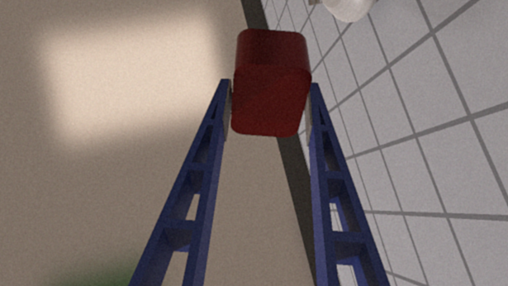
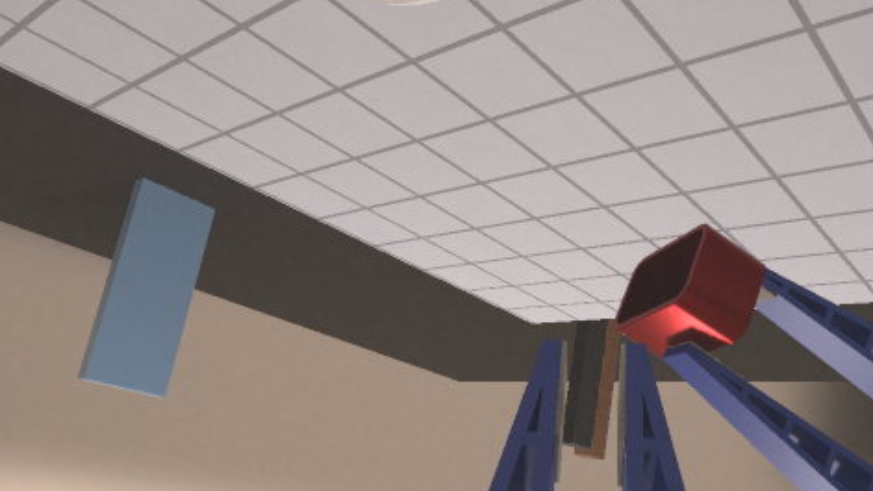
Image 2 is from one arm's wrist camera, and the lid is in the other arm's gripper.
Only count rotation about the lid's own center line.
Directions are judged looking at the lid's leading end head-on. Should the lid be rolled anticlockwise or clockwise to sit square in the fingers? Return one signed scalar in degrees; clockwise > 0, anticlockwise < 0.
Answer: +5
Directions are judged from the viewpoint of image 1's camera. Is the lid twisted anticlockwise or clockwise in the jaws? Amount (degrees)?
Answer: 5° clockwise
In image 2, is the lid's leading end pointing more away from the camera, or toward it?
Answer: toward
